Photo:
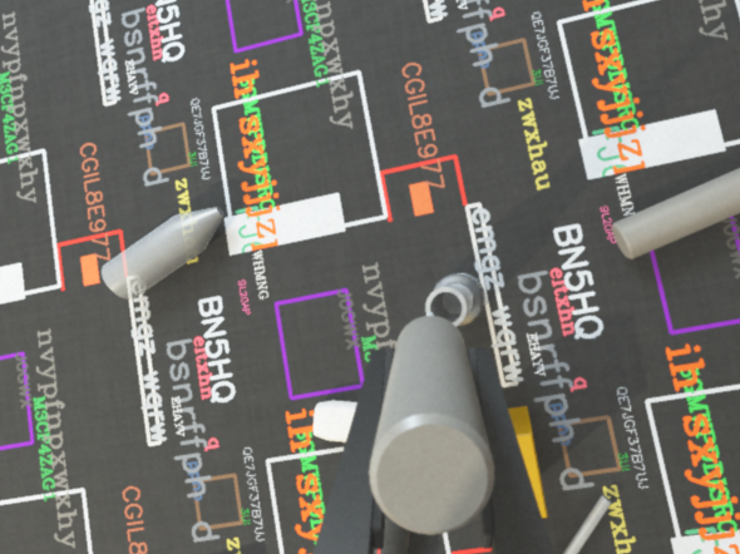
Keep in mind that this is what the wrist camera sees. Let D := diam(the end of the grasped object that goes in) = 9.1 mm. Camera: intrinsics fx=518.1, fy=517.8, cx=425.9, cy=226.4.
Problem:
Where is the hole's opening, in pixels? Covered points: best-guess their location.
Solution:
[446, 307]
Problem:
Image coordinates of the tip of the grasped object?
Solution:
[430, 314]
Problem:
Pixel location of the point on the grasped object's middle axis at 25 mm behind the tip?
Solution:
[430, 336]
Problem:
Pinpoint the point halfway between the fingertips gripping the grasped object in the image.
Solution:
[430, 357]
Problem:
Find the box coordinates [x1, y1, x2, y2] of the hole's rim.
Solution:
[430, 291, 462, 324]
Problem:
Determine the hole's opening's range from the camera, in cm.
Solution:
16.2 cm
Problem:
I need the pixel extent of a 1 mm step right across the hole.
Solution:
3.2
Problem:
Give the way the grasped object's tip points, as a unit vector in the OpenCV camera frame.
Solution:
[0.01, -0.06, 1.00]
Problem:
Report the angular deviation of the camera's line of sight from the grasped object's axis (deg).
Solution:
12.9
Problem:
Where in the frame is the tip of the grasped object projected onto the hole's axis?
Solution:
[445, 308]
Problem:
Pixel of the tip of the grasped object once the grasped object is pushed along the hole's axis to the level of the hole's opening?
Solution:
[430, 314]
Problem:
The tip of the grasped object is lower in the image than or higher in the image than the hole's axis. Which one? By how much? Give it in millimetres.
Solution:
2.0 mm lower
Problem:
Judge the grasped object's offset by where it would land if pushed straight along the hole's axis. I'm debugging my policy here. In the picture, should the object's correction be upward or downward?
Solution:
Upward
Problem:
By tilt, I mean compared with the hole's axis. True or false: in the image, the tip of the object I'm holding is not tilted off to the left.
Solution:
False
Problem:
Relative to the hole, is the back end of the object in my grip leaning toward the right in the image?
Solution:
Yes
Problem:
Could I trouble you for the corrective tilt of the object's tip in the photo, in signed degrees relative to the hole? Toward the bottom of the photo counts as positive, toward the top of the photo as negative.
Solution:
+7.9°
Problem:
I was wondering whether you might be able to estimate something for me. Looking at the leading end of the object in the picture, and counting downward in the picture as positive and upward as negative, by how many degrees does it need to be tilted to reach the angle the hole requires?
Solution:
+7.9°
